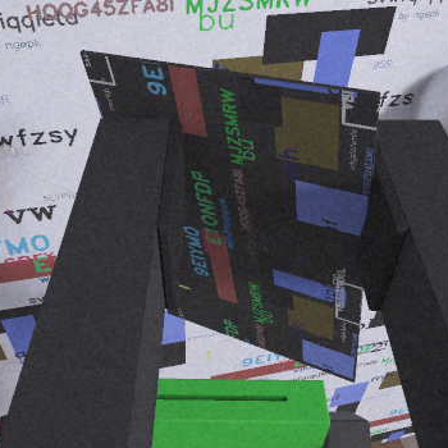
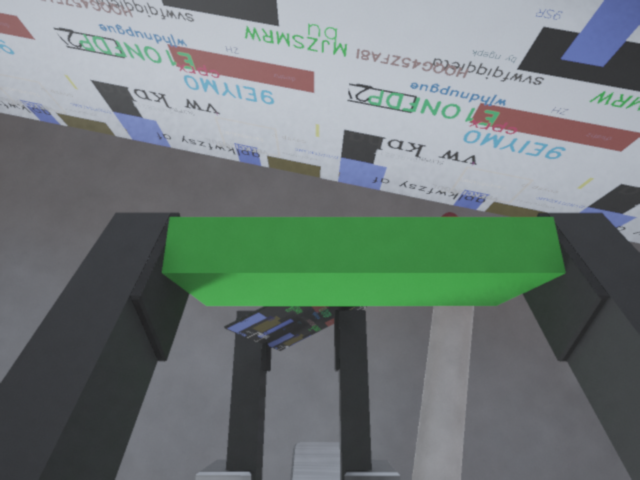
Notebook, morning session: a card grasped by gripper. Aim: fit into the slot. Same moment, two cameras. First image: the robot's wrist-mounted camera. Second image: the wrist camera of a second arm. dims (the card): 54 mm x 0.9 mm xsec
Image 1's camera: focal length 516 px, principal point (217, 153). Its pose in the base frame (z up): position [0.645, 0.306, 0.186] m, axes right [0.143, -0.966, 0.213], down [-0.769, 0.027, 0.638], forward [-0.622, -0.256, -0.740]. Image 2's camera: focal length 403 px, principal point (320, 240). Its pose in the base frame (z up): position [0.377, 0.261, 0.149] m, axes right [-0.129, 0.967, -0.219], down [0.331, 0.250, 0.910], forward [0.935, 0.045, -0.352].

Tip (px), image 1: (254, 344)
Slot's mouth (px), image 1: (194, 397)
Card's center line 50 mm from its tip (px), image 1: (234, 218)
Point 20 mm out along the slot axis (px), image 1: (193, 363)
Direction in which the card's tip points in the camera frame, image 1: [0.13, 0.76, 0.64]
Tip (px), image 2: (291, 293)
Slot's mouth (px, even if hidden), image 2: (340, 283)
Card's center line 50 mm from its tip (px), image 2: (313, 317)
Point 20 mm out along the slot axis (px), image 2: (337, 297)
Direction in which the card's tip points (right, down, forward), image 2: [-0.14, -0.35, -0.93]
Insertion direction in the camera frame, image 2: [0.00, -0.35, -0.94]
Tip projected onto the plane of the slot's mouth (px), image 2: (285, 274)
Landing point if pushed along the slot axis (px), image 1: (249, 388)
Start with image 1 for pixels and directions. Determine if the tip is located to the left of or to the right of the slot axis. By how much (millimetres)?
Right, 16.2 mm
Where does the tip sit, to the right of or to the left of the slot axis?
Right
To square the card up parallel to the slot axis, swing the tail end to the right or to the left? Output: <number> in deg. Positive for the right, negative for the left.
8
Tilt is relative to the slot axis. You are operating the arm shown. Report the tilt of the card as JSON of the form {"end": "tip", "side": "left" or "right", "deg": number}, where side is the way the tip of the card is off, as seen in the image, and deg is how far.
{"end": "tip", "side": "right", "deg": 8}
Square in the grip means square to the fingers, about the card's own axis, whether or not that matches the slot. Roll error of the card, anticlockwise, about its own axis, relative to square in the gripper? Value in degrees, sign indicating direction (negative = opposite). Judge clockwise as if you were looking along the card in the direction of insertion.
-25
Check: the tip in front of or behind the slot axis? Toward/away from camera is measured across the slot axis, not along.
Behind
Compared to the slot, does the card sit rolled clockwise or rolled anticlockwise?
Clockwise
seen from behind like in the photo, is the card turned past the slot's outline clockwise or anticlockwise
clockwise
